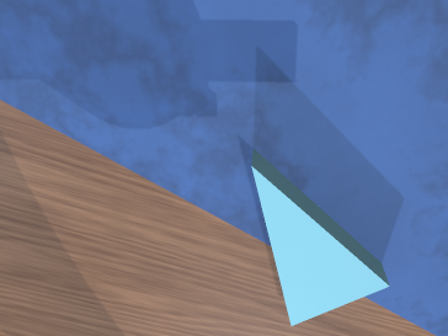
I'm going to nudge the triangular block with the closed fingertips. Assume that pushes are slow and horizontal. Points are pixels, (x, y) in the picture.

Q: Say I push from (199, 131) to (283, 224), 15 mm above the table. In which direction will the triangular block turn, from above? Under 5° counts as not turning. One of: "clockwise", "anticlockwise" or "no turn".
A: clockwise
